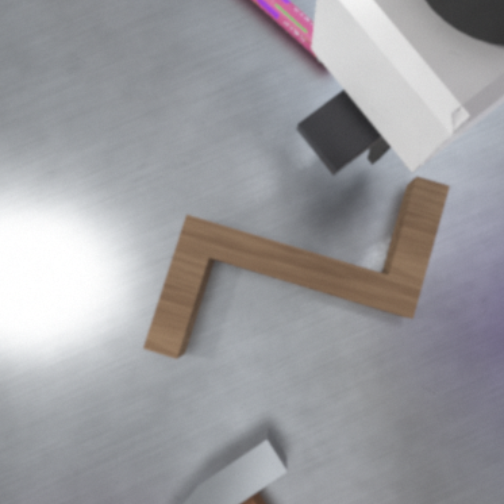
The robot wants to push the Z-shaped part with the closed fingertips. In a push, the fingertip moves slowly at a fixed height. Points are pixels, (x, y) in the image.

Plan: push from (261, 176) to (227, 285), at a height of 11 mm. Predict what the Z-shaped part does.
It slides, and turns counterclockwise by about 20° (seen from above).
